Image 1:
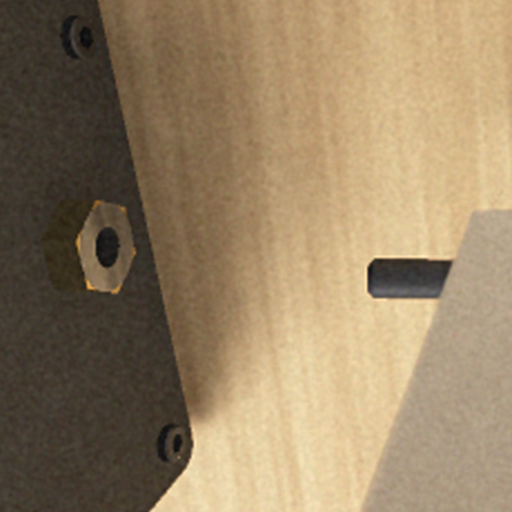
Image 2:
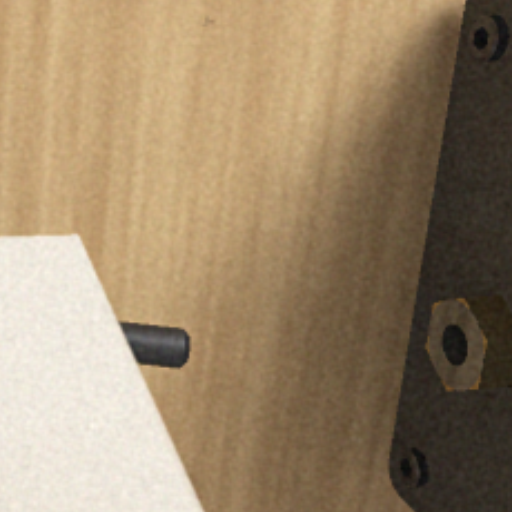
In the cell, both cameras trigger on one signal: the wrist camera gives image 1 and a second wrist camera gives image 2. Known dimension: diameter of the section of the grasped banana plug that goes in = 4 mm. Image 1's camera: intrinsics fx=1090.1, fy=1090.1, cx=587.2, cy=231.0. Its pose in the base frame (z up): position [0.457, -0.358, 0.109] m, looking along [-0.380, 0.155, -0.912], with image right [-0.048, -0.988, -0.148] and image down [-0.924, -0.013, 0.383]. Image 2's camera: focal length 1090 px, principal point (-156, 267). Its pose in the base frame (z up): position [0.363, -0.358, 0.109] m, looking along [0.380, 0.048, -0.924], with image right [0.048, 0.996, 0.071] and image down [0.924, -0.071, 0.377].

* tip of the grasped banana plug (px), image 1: (368, 278)
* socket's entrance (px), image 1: (107, 247)
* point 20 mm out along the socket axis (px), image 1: (292, 250)
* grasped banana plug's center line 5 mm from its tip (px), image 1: (419, 278)
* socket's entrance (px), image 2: (455, 344)
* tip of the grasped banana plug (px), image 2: (187, 349)
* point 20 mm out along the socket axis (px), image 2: (260, 359)
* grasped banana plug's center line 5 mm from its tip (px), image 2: (134, 343)
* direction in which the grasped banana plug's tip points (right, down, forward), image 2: [0.99, 0.11, -0.13]
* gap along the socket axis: 28.0 mm
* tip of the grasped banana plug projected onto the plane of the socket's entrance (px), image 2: (465, 328)
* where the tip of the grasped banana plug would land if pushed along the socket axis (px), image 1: (106, 273)
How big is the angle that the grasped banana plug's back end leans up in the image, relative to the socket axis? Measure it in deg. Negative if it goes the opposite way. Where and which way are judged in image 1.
0
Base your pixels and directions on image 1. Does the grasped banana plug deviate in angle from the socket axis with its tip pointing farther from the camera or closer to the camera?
closer
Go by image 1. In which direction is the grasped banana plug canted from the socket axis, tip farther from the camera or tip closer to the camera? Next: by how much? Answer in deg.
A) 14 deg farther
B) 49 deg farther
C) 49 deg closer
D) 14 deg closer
D
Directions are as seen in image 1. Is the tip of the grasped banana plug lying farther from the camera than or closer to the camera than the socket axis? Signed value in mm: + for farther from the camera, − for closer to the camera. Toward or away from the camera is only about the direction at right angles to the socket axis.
0.0
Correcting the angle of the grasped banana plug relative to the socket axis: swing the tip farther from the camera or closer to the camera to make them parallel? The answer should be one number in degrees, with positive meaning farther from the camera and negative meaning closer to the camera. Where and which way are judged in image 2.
9
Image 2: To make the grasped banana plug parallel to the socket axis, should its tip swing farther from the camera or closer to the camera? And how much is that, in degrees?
farther, 9 deg
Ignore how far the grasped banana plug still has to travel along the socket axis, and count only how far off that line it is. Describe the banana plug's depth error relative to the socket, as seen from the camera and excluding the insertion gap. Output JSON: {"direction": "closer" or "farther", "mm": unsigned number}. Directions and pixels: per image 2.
{"direction": "closer", "mm": 2.1}
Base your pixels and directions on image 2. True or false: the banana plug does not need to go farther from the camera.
False
